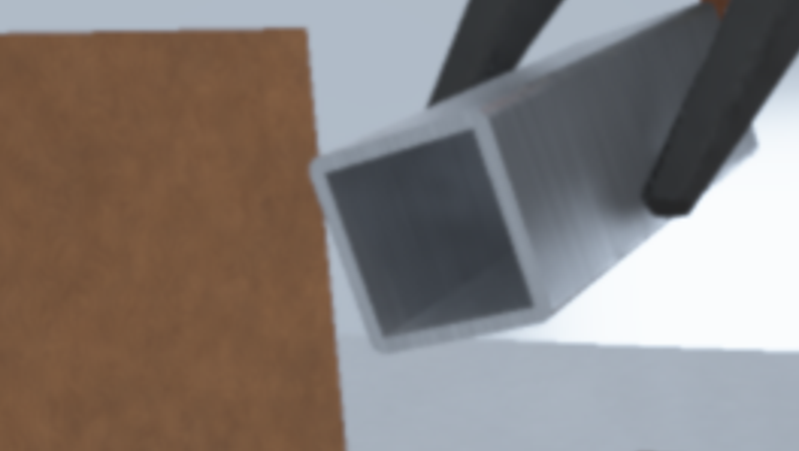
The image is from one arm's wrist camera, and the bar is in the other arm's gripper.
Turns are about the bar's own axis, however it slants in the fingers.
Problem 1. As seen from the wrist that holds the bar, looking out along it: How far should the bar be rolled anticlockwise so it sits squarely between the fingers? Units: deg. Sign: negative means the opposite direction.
19.0
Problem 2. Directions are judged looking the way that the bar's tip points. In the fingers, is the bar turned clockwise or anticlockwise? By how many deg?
Clockwise, 19.0°
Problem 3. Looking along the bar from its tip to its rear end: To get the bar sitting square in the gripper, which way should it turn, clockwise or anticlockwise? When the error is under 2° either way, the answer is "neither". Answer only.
Clockwise
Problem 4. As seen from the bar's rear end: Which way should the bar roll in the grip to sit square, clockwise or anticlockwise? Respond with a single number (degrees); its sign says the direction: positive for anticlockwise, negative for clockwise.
19.0
